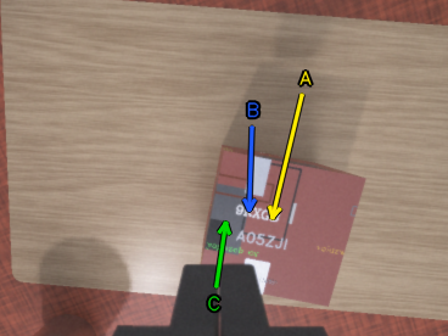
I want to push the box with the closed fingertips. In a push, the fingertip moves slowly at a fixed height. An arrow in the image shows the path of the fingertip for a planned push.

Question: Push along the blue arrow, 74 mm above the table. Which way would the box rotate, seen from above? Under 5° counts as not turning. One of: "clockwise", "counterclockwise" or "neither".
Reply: counterclockwise
